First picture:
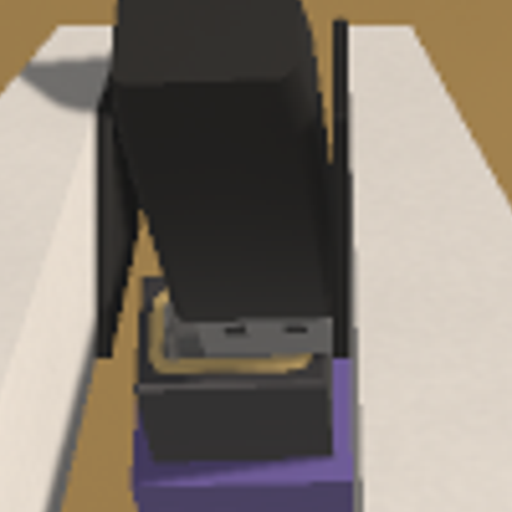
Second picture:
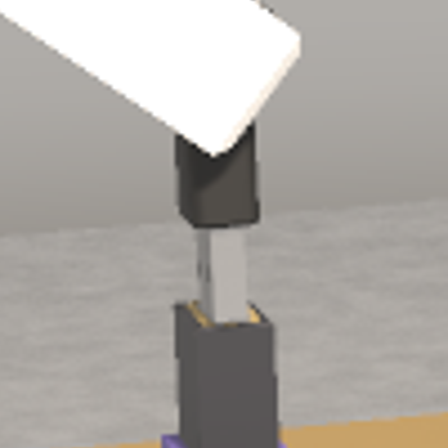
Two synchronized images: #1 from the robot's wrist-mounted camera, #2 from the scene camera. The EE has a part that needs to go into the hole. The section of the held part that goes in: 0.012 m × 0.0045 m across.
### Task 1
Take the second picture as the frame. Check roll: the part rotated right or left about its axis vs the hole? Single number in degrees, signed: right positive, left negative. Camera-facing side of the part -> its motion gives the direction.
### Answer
-0.7
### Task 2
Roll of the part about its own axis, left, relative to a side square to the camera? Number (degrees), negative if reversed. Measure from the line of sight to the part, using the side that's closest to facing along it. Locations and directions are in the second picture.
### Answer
-8.6
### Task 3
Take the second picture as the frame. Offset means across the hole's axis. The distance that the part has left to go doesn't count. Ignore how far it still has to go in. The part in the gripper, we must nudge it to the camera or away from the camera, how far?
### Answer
Away from the camera, 3.7 mm.
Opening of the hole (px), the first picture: (232, 328)
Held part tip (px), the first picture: (271, 329)
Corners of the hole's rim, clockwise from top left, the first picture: (164, 300), (301, 297), (301, 356), (161, 360)
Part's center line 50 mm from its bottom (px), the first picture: (207, 42)
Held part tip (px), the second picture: (224, 315)
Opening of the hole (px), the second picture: (222, 312)
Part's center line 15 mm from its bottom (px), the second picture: (217, 195)
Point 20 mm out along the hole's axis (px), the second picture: (215, 154)
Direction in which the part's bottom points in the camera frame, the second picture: [0.06, 1.00, 0.02]
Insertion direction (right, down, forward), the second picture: [0.04, 1.00, 0.06]
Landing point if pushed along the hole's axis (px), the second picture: (224, 318)
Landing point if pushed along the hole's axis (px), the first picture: (272, 331)
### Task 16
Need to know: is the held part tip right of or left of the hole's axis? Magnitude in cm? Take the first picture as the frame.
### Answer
Right, 0.35 cm
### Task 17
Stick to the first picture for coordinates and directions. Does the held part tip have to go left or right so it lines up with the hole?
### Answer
Left
